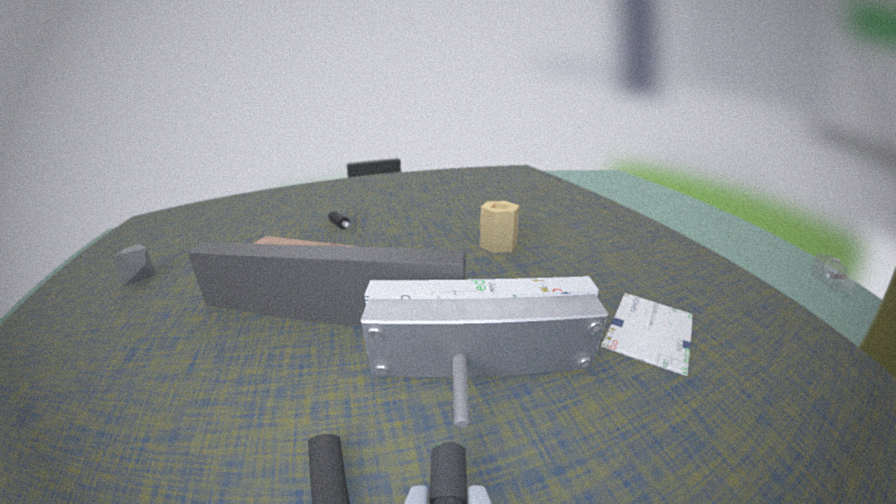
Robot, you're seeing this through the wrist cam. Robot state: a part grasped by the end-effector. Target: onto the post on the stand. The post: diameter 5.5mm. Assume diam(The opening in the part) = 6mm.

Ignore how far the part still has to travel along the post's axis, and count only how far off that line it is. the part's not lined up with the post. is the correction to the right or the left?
to the right
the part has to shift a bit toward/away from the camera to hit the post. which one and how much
toward, 4.3 mm
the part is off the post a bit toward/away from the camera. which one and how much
away, 4.3 mm
